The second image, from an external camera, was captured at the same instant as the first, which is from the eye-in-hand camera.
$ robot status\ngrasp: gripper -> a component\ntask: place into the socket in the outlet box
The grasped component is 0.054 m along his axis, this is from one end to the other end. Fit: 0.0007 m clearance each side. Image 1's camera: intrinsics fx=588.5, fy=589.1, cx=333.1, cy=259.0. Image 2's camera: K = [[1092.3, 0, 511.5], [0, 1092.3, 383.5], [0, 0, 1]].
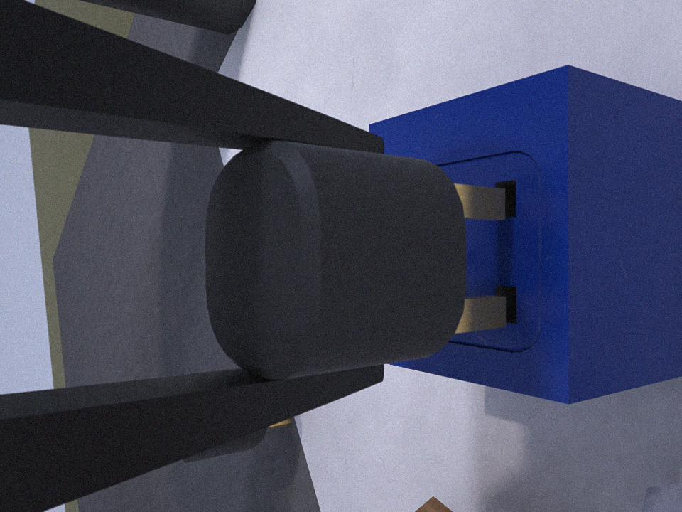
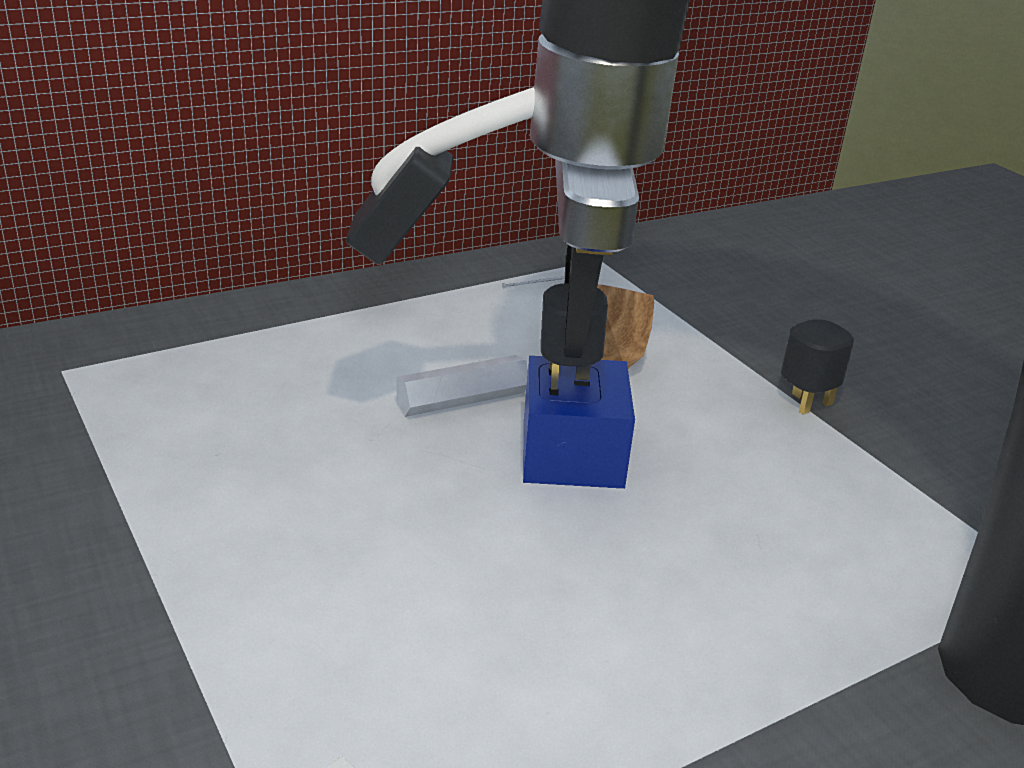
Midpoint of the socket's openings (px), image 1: [470, 252]
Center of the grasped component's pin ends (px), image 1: [463, 258]
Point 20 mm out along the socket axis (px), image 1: [403, 252]
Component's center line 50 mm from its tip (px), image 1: [266, 260]
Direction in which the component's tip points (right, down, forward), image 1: [0.80, -0.01, 0.60]
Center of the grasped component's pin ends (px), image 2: [569, 378]
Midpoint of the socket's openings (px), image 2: [569, 382]
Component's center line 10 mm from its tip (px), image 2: [570, 363]
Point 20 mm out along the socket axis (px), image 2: [572, 353]
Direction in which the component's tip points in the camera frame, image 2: [-0.03, 0.85, 0.53]
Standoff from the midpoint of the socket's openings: 2.5 mm
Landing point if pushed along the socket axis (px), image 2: [569, 381]
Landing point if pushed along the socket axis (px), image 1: [471, 258]
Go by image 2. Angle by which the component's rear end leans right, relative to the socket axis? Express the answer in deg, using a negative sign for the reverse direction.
-1.7
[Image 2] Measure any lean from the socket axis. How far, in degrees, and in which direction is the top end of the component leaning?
1.7° to the left
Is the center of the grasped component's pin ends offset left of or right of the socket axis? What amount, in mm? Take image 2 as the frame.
Left, 0.1 mm
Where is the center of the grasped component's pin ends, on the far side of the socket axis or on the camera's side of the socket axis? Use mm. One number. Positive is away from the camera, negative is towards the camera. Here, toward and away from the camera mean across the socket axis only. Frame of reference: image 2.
1.3
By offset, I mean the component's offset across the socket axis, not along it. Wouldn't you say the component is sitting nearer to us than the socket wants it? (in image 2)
No
